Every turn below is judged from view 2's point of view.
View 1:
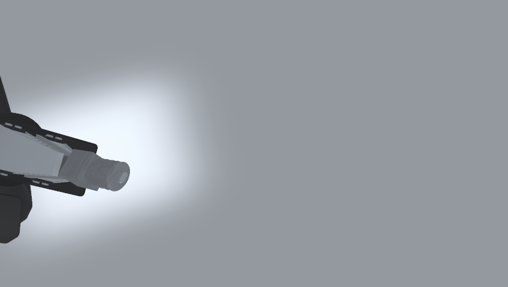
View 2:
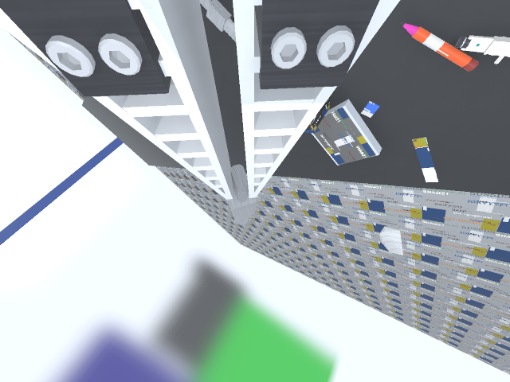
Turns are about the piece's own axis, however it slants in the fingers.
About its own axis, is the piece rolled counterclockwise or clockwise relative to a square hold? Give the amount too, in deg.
counterclockwise, 17°

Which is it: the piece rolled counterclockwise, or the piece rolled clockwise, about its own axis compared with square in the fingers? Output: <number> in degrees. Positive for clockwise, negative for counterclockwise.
-17
